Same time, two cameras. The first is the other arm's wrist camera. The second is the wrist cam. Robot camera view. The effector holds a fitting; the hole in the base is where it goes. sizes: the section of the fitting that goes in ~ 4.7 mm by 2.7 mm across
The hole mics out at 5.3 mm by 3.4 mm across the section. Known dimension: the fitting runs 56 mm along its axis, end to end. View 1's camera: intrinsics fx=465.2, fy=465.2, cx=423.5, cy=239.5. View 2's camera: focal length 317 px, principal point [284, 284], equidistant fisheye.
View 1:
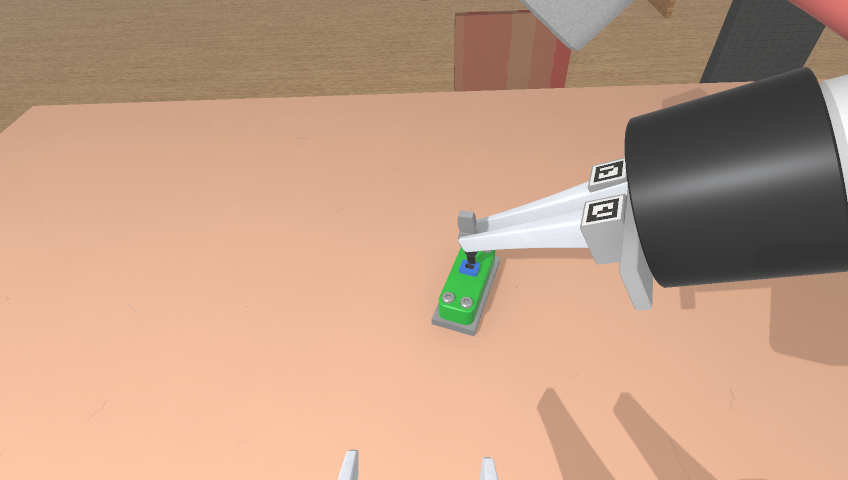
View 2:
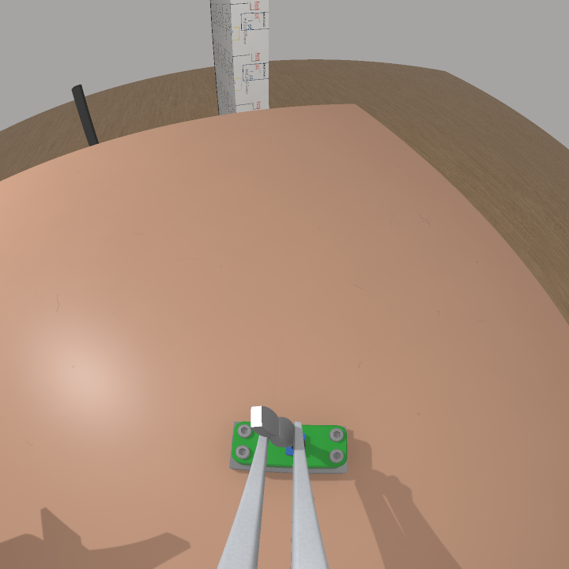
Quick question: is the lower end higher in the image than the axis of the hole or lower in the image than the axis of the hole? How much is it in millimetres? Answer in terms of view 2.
lower, 0.4 mm

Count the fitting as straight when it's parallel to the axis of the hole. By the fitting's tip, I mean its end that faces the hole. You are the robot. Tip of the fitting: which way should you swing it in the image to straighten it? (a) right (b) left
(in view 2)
b

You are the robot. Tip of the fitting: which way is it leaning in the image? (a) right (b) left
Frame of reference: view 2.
a

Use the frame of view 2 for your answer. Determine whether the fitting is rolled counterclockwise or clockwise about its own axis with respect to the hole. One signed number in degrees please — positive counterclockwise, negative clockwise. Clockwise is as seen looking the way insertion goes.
5
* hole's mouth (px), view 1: [469, 266]
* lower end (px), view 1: [471, 262]
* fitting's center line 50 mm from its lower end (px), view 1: [466, 220]
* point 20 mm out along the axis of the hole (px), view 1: [470, 242]
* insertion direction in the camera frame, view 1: [0.04, 0.71, 0.71]
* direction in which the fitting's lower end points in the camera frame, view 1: [0.14, 0.45, 0.88]
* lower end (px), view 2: [302, 444]
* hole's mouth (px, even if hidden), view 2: [295, 443]
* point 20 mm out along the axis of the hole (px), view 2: [298, 436]
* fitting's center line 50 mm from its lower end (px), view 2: [263, 421]
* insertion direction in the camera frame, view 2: [-0.02, 0.61, 0.79]
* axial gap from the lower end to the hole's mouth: 0.6 mm
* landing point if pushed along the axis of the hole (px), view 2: [302, 444]
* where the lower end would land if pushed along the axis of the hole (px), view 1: [471, 262]

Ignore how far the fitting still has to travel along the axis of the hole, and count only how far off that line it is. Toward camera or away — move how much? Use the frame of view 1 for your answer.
3.0 mm toward the camera.
